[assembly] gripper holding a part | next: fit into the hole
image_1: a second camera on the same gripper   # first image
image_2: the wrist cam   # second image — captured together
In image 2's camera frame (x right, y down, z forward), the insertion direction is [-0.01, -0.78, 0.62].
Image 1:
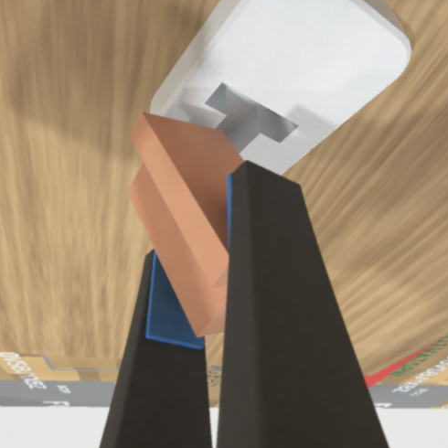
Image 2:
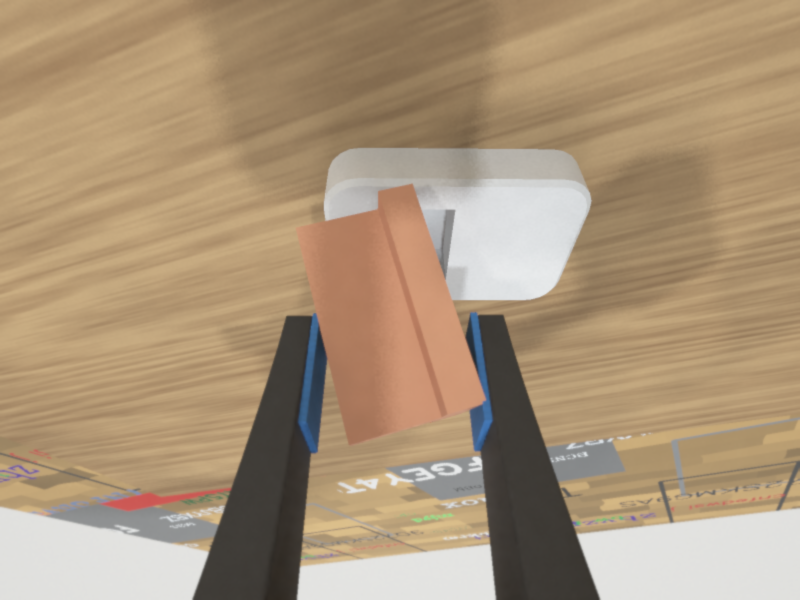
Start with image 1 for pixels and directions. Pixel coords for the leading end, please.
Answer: [163, 159]
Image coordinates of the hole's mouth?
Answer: [233, 135]
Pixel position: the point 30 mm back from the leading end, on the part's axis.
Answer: [209, 237]
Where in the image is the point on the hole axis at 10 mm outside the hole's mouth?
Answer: [234, 159]
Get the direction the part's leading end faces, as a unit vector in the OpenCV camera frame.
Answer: [-0.45, -0.68, 0.58]
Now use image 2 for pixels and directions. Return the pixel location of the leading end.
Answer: [354, 226]
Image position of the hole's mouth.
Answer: [401, 247]
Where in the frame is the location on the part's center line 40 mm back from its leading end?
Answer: [401, 390]
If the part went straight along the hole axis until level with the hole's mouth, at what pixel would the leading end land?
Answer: [356, 199]
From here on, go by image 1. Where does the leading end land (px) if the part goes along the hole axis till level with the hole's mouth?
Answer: [165, 135]
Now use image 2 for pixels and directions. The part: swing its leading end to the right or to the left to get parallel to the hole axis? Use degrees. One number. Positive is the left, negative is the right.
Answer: -17
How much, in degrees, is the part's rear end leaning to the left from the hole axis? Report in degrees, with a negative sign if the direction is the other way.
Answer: -17
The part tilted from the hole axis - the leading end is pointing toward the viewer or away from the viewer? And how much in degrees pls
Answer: toward, 20 degrees
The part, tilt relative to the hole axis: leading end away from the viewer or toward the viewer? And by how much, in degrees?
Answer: toward, 20 degrees
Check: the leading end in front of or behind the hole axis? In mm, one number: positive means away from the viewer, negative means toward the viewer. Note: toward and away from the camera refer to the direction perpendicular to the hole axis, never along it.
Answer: -16.3
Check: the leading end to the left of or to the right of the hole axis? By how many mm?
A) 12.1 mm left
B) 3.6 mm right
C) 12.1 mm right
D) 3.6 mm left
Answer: A
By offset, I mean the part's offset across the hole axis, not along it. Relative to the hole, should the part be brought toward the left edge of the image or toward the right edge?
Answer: It should be brought toward the right edge.
